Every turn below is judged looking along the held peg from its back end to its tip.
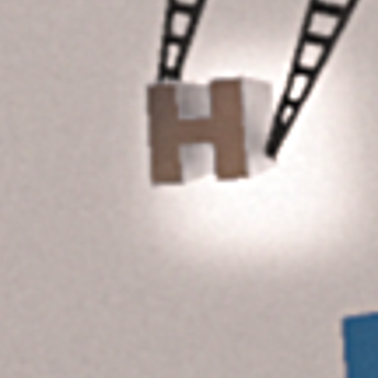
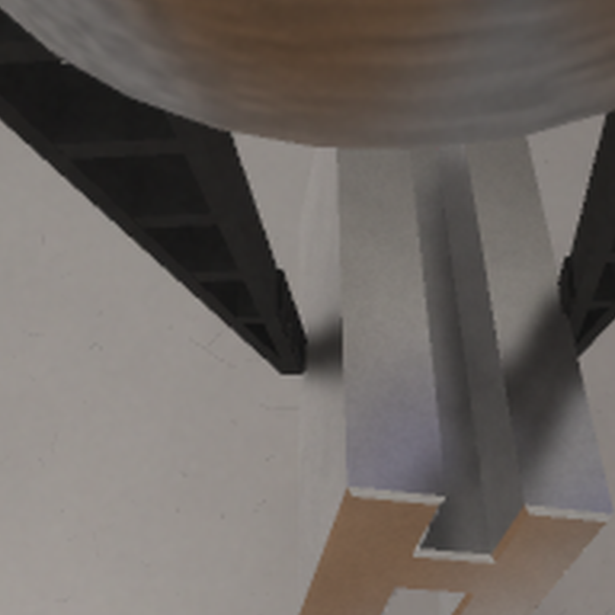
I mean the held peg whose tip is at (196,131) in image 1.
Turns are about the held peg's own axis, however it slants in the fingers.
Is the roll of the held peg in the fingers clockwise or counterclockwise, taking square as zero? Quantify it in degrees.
18 degrees clockwise

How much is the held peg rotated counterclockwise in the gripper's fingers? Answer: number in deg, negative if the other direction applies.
-18
